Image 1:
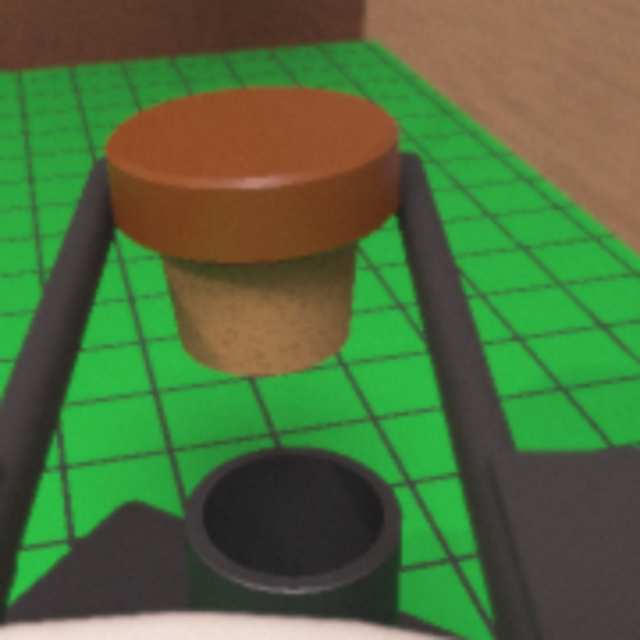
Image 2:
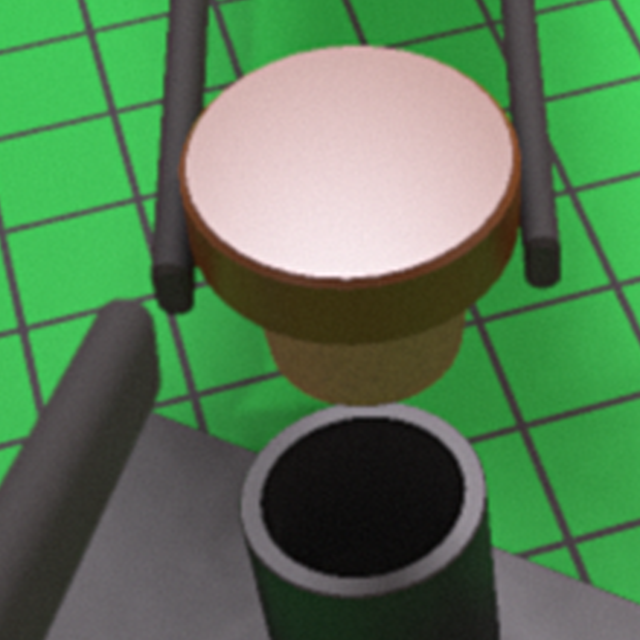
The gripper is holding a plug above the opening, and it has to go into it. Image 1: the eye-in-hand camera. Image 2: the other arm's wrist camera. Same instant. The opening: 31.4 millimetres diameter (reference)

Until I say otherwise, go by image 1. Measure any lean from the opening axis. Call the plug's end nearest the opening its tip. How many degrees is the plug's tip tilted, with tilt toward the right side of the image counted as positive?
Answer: 2°
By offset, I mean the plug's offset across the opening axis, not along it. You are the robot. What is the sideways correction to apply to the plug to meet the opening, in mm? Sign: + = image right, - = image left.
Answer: +4.1 mm
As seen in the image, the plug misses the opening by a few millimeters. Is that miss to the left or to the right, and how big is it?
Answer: To the left, 4.1 mm
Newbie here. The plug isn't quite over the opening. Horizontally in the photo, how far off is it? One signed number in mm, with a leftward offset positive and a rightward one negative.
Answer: +4.1 mm
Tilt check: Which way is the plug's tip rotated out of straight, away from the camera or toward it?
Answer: The tip is rotated 2° toward the camera.
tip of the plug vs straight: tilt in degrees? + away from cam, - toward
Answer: -2°
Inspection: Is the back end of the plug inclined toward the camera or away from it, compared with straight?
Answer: The back end is inclined 2° away from the camera.
